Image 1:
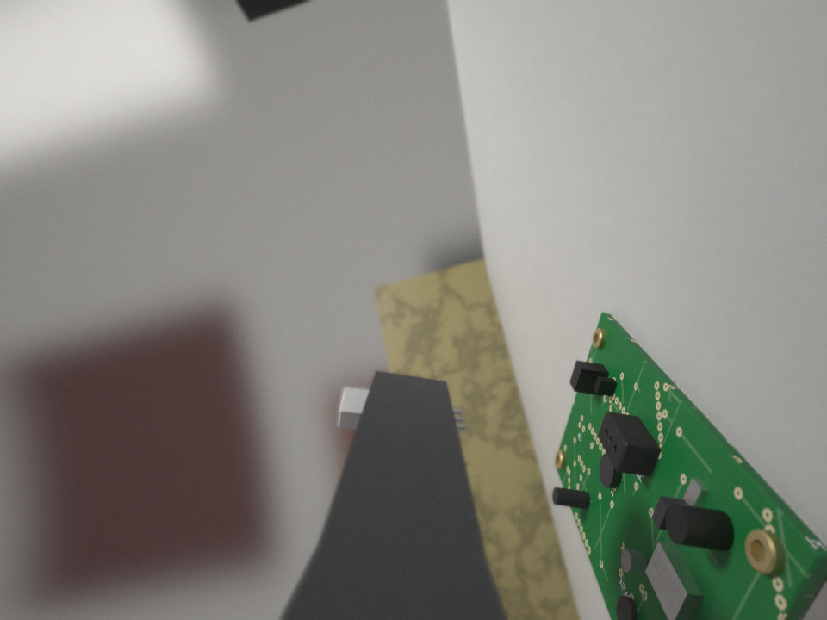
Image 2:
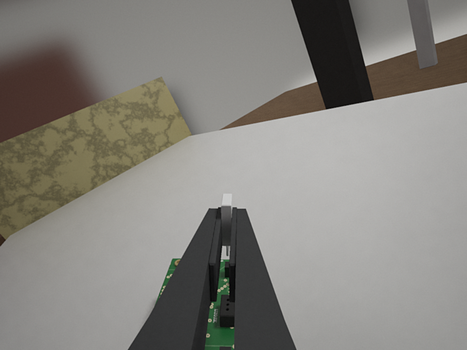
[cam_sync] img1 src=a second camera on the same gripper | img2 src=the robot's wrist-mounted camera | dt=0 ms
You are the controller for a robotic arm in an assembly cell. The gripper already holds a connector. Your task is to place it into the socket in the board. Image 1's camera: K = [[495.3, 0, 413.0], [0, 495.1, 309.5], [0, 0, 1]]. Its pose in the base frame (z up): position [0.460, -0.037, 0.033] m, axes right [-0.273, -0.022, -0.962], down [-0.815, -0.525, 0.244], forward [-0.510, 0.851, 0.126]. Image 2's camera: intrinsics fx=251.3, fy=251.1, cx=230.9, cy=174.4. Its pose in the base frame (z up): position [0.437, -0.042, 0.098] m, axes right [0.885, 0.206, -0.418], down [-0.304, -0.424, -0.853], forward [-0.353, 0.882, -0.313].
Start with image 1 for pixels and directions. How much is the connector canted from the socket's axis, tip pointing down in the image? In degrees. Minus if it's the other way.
-2
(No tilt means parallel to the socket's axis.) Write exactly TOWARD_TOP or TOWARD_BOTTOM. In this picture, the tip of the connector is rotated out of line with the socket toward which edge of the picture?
TOWARD_TOP
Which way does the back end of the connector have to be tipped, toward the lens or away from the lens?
Away from the lens
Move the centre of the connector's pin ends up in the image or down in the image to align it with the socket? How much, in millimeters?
0.3 mm up
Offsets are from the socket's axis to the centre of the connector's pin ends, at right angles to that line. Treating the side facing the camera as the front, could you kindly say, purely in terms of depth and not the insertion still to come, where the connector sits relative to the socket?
In front of it
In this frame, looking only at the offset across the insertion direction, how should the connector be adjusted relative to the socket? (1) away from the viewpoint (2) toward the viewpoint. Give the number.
1
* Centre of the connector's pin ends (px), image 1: [463, 419]
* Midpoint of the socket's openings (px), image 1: [610, 440]
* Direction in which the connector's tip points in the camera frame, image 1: [0.99, 0.13, 0.07]
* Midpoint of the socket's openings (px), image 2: [227, 304]
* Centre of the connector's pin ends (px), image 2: [227, 250]
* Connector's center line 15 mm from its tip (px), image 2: [227, 219]
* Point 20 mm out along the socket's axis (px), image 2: [227, 268]
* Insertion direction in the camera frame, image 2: [0.00, 0.93, 0.36]
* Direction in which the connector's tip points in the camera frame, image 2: [0.01, 0.91, 0.41]
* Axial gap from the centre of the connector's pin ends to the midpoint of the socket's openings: 30.0 mm
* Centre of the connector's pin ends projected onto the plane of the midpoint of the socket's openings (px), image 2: [228, 306]
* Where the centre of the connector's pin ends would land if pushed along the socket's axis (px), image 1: [613, 442]
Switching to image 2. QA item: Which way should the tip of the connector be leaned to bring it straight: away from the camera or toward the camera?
The tip should be leaned 3° toward the camera.
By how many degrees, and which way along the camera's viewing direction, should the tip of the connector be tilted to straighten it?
3° toward the camera
